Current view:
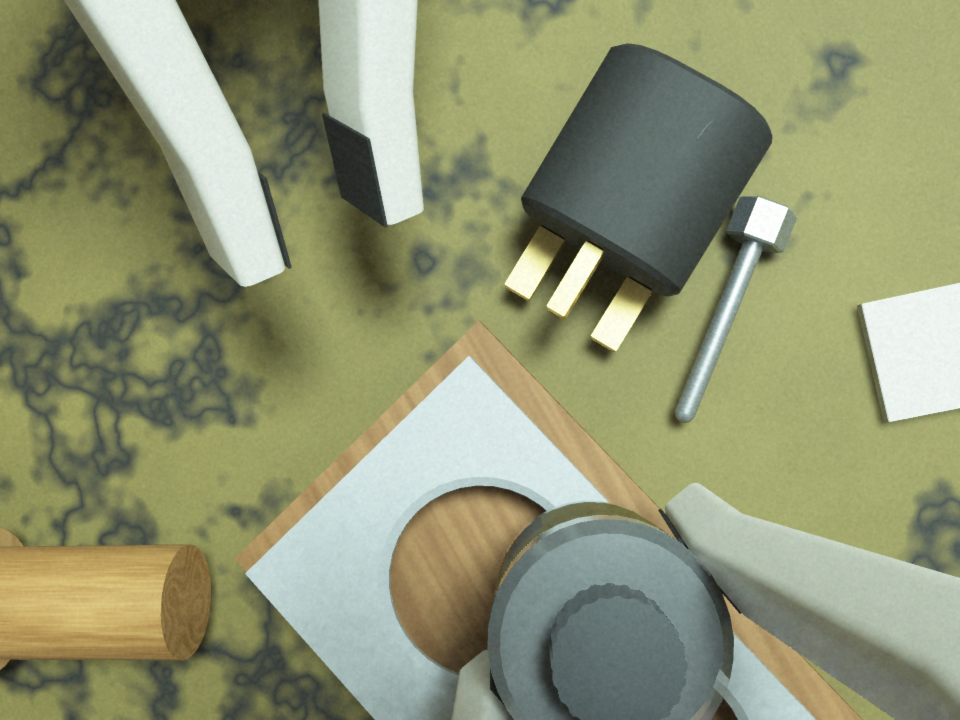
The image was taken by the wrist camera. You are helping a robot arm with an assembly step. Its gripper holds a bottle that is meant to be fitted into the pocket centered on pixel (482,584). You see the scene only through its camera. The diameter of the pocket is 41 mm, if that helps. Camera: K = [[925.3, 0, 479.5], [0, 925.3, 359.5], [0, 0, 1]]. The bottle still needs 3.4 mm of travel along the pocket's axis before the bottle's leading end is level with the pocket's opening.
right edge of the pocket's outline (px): (580, 586)
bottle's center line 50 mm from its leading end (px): (612, 649)
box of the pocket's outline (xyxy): [387, 486, 579, 681]
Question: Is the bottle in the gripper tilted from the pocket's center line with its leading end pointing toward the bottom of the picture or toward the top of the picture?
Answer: down
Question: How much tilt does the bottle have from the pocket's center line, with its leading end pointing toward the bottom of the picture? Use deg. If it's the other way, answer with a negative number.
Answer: +4
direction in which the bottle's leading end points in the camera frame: [0.05, 0.08, 1.00]
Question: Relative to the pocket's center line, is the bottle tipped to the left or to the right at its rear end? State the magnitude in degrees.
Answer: right, 5°
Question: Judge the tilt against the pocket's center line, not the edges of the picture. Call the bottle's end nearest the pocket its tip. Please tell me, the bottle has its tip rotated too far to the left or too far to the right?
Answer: Too far to the left.
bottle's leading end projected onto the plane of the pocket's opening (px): (590, 589)
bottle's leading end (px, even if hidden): (589, 593)
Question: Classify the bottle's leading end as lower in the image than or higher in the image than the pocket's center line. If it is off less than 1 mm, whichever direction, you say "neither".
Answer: neither
